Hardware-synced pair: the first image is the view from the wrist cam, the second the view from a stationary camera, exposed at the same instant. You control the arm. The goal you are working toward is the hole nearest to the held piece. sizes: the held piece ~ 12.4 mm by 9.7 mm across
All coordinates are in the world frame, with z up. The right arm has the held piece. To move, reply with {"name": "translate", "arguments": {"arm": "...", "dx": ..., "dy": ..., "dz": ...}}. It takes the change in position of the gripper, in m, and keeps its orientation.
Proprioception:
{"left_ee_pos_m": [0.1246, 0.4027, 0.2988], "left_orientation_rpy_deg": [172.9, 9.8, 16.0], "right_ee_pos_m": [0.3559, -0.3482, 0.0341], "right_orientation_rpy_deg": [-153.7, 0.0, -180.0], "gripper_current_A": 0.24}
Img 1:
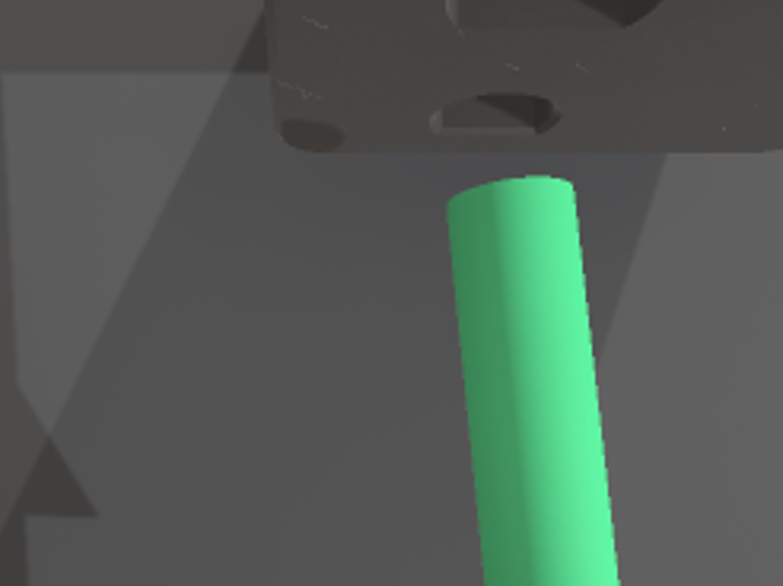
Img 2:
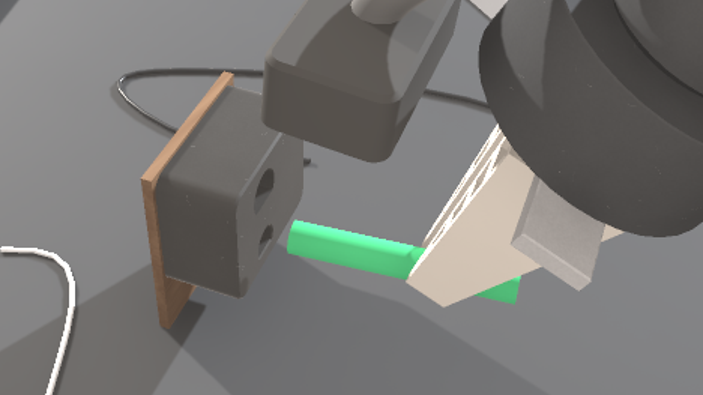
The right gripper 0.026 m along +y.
{"name": "translate", "arguments": {"arm": "right", "dx": 0.0000, "dy": 0.0260, "dz": 0.0000}}

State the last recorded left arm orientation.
[172.9, 9.8, 16.0]
